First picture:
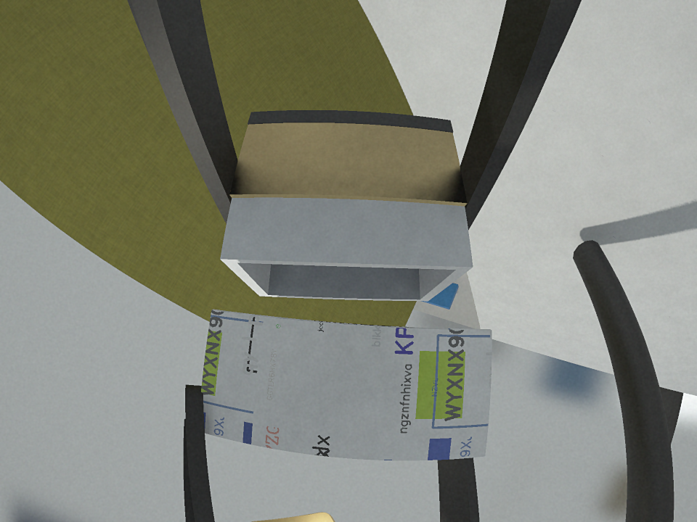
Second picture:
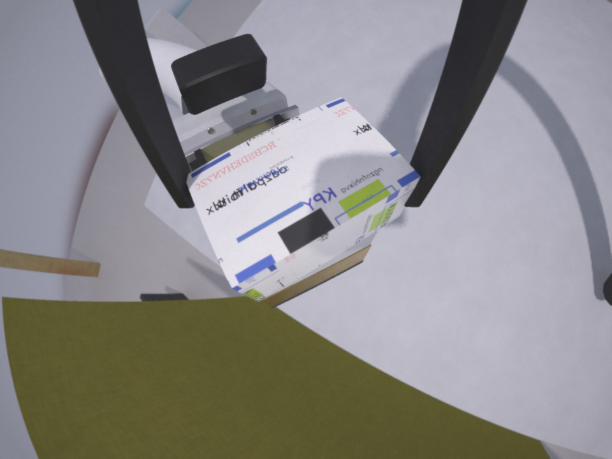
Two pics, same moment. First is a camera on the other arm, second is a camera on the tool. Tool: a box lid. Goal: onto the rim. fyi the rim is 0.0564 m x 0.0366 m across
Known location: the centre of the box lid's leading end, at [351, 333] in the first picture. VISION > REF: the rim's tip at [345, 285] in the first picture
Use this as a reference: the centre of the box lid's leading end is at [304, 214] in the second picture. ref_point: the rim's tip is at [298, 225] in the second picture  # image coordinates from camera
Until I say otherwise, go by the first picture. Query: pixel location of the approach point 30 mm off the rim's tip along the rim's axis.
[342, 399]
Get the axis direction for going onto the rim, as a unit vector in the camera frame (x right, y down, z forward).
[0.02, -0.94, 0.33]
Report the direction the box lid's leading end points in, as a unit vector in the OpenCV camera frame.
[0.08, -0.94, 0.33]
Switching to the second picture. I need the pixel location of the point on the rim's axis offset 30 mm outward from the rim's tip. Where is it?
[293, 186]
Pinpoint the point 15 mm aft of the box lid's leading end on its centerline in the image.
[300, 194]
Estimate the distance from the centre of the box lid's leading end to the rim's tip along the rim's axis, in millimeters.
13 mm
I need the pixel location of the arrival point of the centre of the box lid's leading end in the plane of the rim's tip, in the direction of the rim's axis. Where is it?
[305, 227]
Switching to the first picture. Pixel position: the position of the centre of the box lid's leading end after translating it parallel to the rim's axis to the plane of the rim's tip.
[352, 287]
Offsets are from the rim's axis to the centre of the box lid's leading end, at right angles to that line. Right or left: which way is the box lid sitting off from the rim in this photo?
right
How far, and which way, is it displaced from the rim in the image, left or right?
2 mm right
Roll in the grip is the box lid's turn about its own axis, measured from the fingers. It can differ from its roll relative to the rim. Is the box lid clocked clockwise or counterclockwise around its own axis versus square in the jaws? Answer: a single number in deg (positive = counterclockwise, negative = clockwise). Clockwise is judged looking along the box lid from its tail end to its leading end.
+30
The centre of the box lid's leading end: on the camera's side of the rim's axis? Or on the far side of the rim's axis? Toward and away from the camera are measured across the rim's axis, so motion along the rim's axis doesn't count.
far side
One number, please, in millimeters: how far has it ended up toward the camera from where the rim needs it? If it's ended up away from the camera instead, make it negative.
-2 mm
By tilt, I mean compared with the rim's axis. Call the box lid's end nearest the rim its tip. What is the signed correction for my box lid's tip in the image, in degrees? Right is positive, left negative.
-3°
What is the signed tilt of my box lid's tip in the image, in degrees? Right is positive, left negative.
3°
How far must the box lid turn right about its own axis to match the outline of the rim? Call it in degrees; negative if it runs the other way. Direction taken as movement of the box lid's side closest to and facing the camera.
+3
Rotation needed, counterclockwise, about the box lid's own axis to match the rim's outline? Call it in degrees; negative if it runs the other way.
-3
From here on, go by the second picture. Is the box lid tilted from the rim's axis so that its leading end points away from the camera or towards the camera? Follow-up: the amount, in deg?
away, 1°
